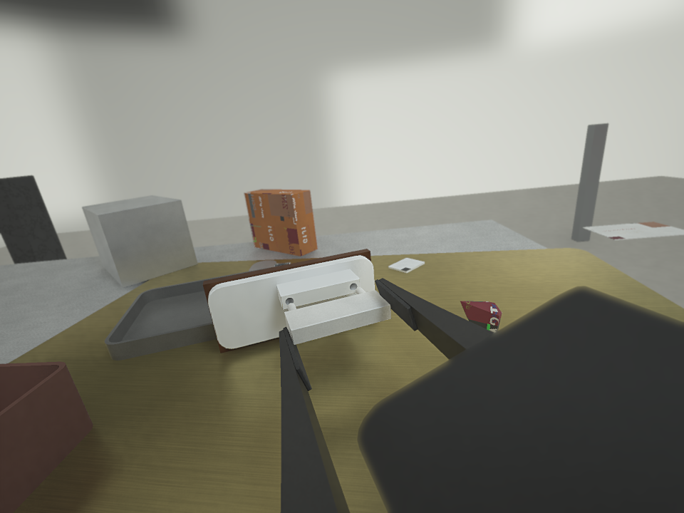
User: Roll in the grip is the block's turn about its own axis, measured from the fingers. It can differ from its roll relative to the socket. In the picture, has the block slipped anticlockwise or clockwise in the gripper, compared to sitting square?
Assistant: clockwise
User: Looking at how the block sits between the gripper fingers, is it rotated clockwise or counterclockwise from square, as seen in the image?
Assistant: Clockwise
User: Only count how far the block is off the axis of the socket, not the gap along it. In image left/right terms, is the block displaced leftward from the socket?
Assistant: Yes
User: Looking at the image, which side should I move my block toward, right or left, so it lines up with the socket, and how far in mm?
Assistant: Right, 1 mm
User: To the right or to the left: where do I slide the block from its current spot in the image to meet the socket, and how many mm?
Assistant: To the right, 1 mm
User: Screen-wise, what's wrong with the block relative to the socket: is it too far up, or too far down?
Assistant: It's too far up on the screen.
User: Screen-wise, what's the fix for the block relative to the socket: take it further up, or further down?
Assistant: Take it further down on the screen.
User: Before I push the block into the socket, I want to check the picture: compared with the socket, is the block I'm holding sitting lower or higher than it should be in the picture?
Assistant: higher
